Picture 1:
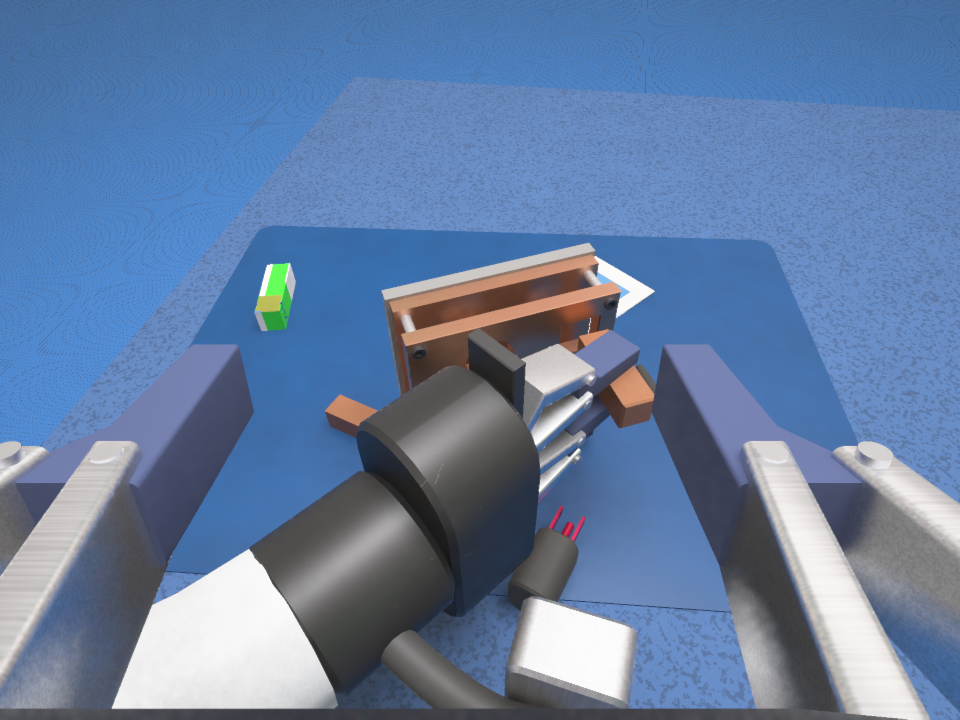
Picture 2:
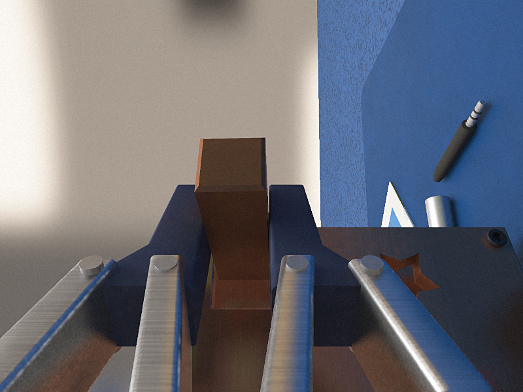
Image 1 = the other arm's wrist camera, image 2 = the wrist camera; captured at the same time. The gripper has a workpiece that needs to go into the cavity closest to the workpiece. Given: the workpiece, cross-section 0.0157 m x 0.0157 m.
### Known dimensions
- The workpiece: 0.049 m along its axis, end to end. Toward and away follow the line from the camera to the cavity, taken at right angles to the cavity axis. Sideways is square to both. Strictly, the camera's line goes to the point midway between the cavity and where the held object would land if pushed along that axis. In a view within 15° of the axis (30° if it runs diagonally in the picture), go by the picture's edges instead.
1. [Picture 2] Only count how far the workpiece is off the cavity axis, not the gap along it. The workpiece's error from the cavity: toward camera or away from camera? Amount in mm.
Away from camera, 3.6 mm.

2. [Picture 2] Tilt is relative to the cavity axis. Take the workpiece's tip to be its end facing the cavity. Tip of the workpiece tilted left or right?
Right

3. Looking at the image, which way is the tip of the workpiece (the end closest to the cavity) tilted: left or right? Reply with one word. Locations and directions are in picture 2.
right

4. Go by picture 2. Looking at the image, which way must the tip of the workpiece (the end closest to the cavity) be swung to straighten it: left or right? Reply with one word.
left

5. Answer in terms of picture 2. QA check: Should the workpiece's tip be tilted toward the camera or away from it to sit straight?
The tip should be tilted 2° toward the camera.
